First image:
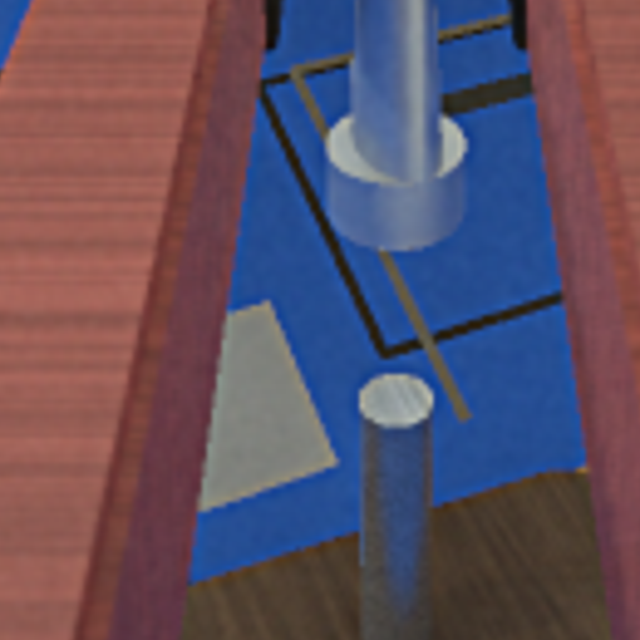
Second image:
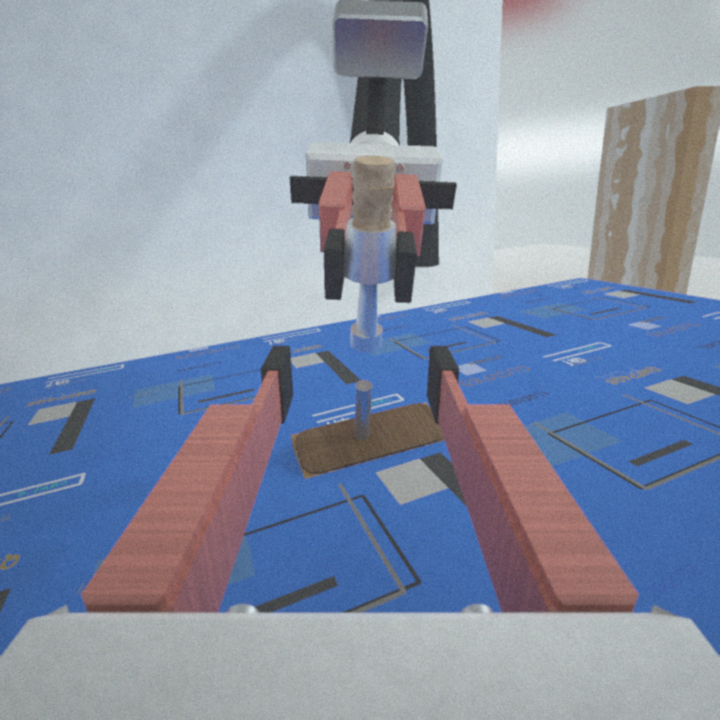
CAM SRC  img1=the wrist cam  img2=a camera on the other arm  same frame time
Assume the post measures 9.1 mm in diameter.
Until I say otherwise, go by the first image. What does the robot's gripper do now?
It's lined up and straight, so push it straight on.
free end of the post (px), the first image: (396, 399)
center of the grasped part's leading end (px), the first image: (396, 209)
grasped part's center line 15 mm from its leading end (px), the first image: (396, 99)
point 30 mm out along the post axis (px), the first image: (396, 195)
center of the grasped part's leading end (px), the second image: (365, 343)
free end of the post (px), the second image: (364, 385)
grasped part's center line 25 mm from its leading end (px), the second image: (367, 300)
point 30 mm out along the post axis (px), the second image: (366, 340)
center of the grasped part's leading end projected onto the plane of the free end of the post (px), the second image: (364, 385)
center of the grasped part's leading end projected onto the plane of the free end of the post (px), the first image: (396, 399)
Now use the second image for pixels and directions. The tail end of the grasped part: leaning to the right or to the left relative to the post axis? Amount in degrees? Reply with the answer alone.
0°
